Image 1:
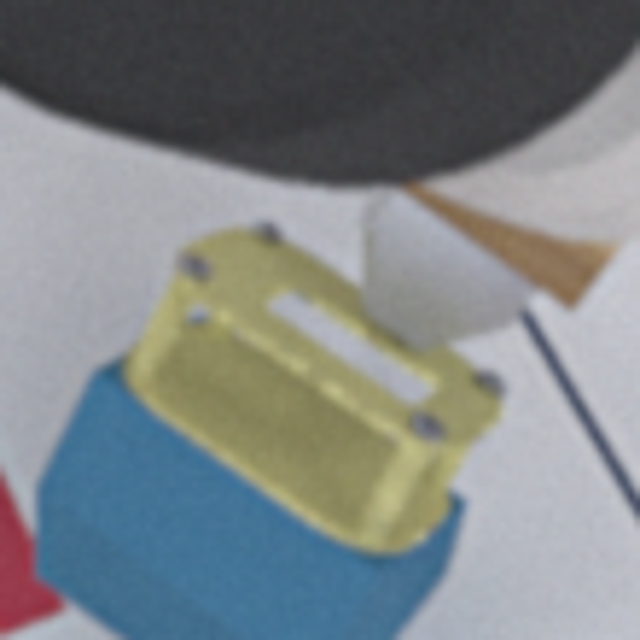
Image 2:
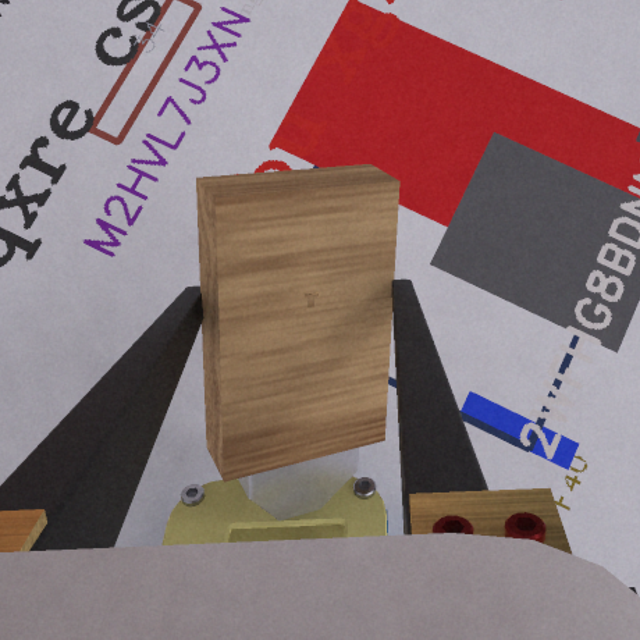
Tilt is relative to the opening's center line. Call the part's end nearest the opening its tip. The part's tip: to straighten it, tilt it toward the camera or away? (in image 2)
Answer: Away, by 15°.
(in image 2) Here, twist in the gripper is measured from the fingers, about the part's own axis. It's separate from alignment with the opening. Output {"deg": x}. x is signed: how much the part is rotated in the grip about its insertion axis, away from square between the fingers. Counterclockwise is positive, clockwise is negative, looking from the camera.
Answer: {"deg": 26}
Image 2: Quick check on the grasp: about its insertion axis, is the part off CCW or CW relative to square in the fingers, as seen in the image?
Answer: CCW
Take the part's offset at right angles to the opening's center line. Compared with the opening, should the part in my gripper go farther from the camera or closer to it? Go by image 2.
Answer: It should go closer to the camera.
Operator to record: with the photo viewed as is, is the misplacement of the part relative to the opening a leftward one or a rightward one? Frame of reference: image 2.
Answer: Rightward
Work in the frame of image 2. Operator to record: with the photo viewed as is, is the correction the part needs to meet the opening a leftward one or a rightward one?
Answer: Leftward
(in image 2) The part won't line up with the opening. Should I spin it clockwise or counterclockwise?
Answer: Spin it 25° clockwise.
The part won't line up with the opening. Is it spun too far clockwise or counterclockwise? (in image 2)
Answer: It's spun 25° too far counterclockwise.
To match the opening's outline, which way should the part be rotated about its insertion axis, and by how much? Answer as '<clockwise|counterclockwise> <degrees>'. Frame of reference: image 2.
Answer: clockwise 25
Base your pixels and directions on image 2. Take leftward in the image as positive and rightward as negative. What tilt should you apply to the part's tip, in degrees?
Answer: -8°
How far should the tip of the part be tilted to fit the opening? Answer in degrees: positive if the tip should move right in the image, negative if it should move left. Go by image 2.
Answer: +8°
